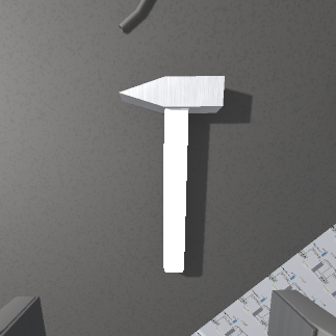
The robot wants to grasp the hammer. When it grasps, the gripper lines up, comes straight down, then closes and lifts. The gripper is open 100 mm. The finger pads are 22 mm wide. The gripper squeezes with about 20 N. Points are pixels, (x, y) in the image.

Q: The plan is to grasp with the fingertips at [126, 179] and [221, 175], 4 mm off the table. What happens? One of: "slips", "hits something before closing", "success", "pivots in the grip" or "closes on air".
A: success
